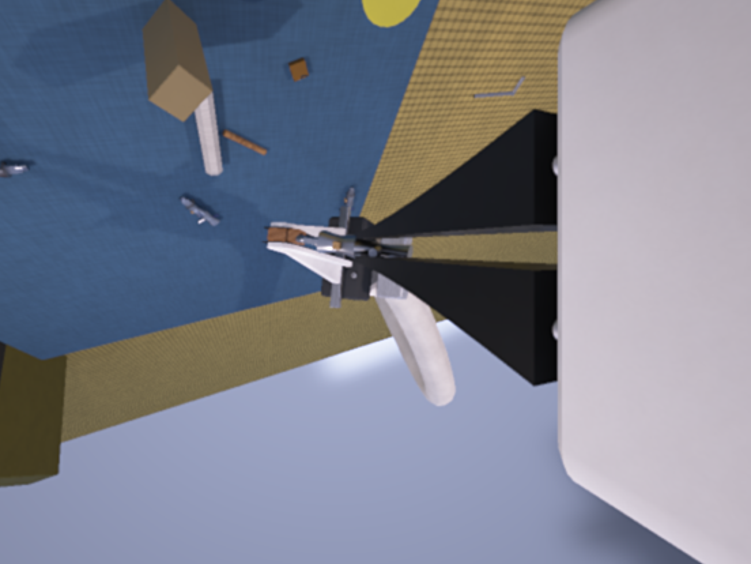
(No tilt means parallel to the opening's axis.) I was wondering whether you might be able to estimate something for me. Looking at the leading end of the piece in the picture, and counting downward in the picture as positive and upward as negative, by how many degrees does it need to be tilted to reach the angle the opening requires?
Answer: +4°

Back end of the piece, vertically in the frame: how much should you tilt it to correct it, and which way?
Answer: 4°, up

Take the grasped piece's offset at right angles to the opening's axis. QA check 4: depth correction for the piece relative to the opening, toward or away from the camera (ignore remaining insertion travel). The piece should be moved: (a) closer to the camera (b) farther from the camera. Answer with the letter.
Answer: b

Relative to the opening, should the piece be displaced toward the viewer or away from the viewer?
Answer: Away from the viewer

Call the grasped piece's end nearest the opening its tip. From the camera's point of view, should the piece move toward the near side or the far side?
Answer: Toward the far side.
